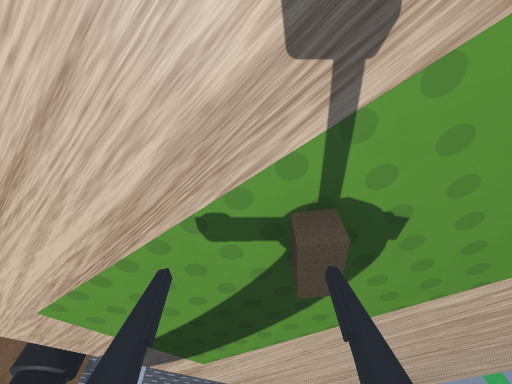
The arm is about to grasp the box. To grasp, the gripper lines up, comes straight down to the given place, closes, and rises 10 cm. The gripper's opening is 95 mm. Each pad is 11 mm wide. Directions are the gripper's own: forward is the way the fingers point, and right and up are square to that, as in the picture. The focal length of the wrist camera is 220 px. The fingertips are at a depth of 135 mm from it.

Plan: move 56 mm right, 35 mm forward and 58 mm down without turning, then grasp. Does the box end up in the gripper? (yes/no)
yes
